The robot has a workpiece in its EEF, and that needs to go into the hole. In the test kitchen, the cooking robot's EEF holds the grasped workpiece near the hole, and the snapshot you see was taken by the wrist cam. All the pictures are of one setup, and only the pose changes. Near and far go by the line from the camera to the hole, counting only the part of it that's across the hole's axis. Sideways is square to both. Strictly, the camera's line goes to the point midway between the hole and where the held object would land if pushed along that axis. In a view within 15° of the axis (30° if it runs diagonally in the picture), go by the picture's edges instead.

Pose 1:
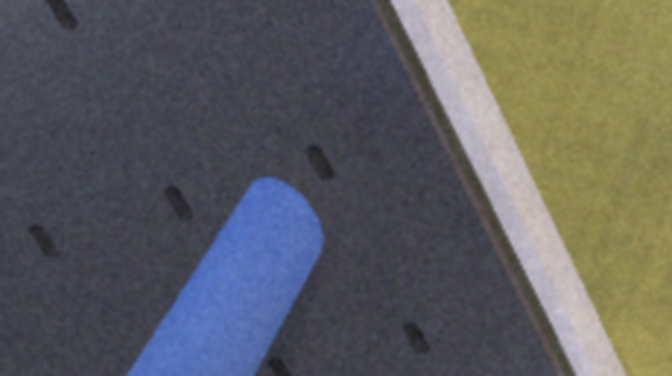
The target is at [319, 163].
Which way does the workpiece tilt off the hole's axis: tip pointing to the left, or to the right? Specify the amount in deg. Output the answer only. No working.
0 deg
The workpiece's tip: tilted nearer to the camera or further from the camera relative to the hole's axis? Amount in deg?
0 deg
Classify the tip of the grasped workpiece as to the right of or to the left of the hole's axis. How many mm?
0 mm
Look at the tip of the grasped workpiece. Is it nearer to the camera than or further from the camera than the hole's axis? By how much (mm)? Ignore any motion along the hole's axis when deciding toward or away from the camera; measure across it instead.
0 mm
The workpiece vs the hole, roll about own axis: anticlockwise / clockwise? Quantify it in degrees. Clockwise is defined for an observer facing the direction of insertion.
0 deg
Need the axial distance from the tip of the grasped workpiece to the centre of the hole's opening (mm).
5

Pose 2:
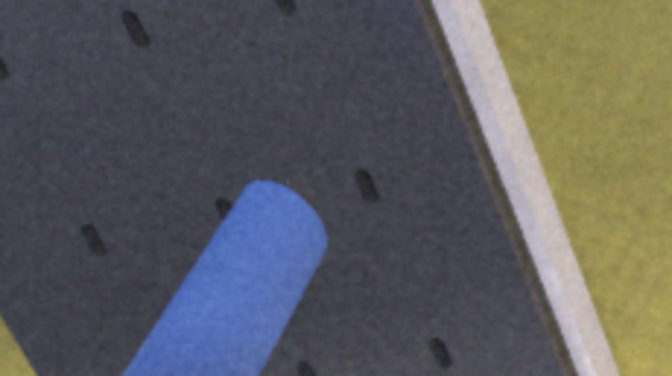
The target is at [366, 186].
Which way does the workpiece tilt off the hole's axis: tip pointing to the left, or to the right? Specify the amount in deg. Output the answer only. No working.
0 deg
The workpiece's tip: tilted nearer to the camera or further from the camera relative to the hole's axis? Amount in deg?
0 deg
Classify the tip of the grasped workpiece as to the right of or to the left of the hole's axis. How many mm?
5 mm left
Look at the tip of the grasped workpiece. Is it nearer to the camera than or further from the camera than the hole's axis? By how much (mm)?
5 mm nearer
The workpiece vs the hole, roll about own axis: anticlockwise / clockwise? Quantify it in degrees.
19 deg anticlockwise
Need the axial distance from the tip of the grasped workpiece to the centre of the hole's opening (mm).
12
